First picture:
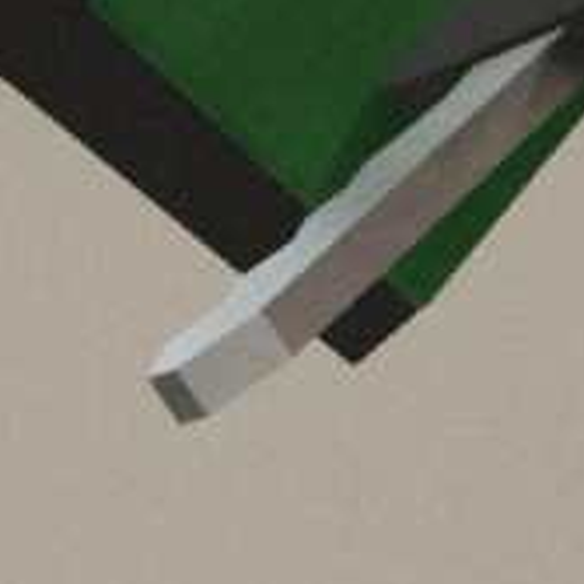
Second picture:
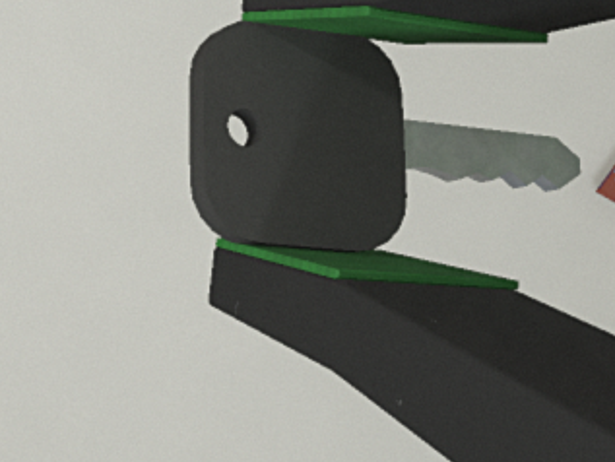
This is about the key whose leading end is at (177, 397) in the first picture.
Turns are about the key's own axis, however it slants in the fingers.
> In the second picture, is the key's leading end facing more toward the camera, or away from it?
Away

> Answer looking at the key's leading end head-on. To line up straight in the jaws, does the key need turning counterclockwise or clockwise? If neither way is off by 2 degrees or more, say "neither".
Counterclockwise

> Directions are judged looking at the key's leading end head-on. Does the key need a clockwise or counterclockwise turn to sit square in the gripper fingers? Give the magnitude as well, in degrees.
Counterclockwise, 14 degrees

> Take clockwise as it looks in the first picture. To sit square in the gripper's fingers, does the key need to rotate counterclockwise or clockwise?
Counterclockwise

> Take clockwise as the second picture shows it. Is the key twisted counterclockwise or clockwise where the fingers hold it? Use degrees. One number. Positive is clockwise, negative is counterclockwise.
-14
